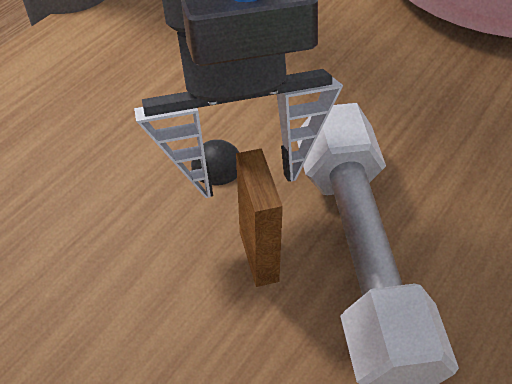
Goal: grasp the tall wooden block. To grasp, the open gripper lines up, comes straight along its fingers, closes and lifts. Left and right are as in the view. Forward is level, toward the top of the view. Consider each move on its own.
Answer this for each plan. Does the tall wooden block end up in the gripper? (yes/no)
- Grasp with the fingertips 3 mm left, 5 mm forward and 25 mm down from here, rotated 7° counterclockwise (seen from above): no
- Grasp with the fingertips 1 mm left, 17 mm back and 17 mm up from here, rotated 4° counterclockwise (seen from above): yes
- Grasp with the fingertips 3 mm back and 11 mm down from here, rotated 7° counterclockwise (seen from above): yes
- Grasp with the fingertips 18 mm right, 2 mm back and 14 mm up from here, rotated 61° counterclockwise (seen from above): no
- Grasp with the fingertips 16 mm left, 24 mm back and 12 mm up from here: no
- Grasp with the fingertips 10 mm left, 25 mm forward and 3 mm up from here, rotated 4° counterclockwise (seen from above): no
